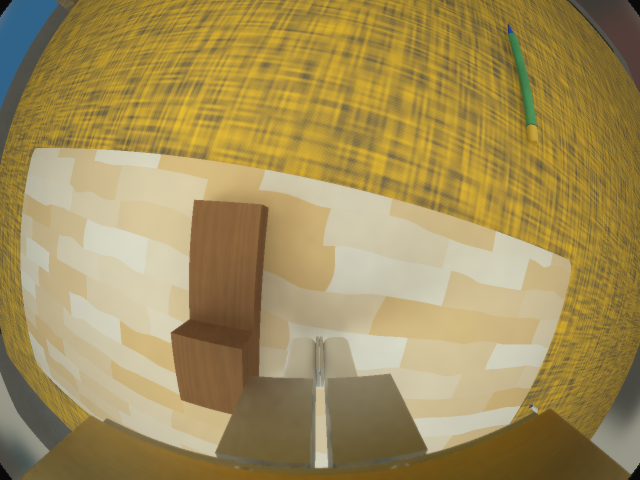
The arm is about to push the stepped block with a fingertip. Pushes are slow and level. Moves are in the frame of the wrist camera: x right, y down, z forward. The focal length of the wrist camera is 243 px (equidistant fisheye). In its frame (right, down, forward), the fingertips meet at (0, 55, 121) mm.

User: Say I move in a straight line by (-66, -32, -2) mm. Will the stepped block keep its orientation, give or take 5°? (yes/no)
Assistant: no

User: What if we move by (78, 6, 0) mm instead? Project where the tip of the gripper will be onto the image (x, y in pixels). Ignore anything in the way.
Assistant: (450, 343)
